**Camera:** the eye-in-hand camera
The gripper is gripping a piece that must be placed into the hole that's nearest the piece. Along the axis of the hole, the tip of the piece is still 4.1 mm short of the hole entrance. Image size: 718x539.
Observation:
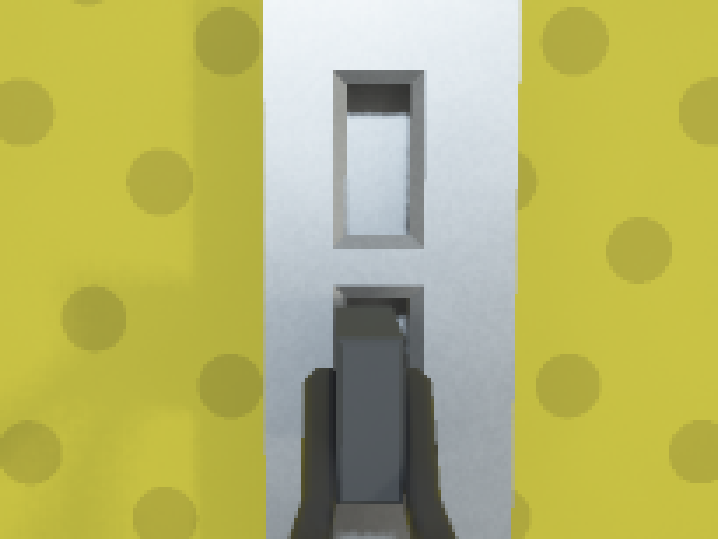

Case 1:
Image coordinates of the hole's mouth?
[377, 371]
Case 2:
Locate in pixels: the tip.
[362, 375]
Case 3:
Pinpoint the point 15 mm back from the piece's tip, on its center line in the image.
[366, 398]
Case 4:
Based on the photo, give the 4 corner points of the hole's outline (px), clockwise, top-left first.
[345, 298], [409, 298], [408, 443], [345, 443]
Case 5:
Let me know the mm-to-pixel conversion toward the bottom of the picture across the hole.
8.0
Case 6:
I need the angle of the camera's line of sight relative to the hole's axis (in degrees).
8°
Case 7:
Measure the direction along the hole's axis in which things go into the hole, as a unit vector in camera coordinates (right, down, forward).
[0.00, -0.12, 0.99]
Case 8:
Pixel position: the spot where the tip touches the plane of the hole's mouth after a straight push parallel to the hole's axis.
[361, 370]
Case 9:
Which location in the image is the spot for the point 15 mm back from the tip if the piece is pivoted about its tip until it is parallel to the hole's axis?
[366, 392]
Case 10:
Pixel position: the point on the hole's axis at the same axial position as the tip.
[378, 375]
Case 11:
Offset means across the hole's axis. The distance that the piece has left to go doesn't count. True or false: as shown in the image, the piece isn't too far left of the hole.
False
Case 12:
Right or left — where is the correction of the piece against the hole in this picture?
Right
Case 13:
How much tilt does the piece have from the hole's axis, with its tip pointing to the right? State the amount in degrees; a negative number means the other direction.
0
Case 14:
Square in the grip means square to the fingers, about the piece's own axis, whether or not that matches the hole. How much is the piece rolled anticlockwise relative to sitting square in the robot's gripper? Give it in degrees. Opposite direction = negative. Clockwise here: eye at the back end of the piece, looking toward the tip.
0
